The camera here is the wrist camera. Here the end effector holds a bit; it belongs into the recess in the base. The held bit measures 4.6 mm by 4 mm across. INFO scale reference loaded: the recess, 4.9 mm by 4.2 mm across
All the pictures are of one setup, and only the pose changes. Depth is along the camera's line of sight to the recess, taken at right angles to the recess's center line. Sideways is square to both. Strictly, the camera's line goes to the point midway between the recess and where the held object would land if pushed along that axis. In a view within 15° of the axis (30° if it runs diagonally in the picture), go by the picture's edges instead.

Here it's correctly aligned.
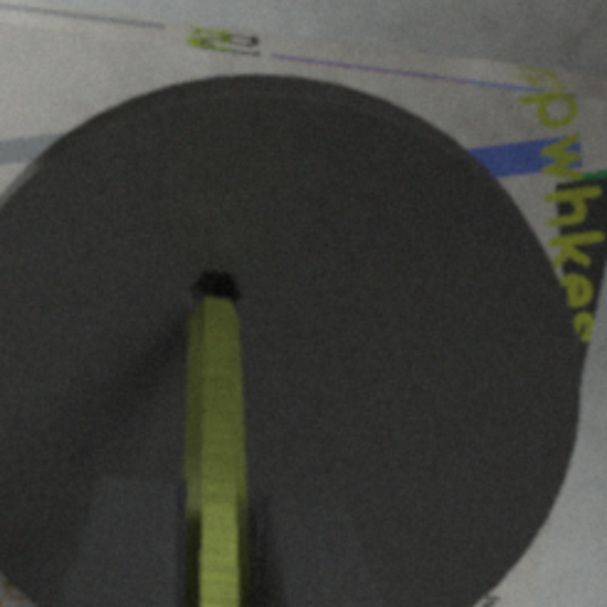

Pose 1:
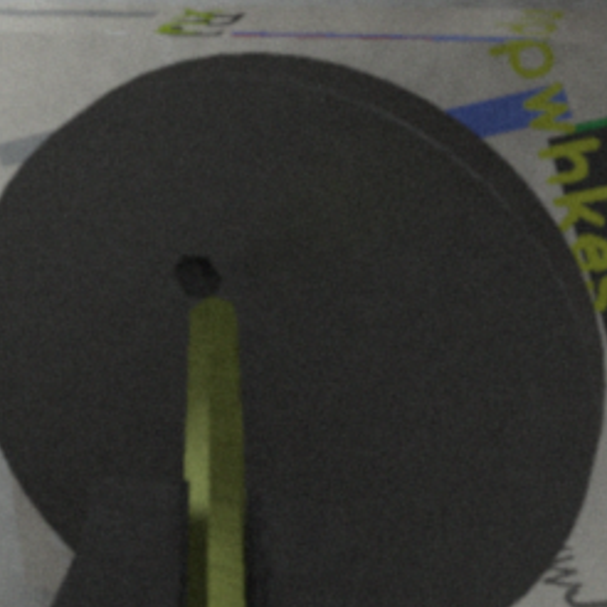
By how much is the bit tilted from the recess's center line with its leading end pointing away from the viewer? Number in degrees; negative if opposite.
15
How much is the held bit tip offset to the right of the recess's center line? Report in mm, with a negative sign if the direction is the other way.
3.6
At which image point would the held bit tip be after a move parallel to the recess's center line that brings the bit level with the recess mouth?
[231, 294]
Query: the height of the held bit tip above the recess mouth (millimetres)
4.8

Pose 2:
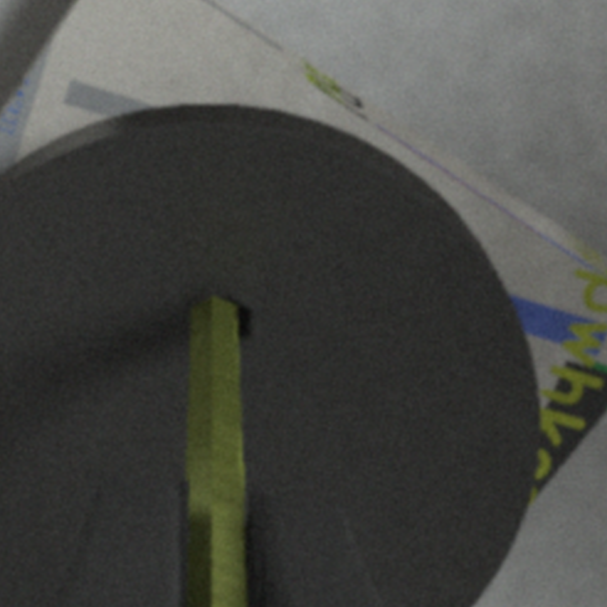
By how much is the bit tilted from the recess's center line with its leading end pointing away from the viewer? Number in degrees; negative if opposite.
0
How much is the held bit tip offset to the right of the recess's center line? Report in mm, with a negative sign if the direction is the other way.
-1.0
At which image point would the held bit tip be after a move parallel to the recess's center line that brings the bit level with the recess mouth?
[214, 310]
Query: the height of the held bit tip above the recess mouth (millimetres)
1.5
